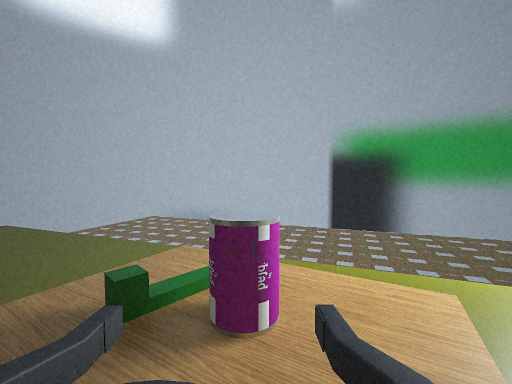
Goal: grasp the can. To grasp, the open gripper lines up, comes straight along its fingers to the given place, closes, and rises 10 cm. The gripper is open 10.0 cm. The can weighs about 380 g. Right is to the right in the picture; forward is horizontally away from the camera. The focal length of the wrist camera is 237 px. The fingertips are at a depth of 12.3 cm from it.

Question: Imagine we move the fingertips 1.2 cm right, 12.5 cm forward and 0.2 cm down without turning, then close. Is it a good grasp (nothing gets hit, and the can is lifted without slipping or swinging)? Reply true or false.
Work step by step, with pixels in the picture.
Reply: Open fingertips: (201, 250) and (296, 250)
Their height above the table: 7.4 cm
Way in: clear.
The fingers overlap it by 3.2 cm from their tips.
Width at the pads: 7.2 cm
Once gripped, the pads press on it about 10° from head-on.
Weight: about 380 g
Center of mass: (244, 265)
The pads can hold that.
Answer: true

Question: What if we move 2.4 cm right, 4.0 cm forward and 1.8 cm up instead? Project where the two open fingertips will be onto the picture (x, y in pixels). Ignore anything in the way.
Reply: (190, 258) and (335, 257)

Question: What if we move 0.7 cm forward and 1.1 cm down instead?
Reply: (130, 330) and (311, 329)
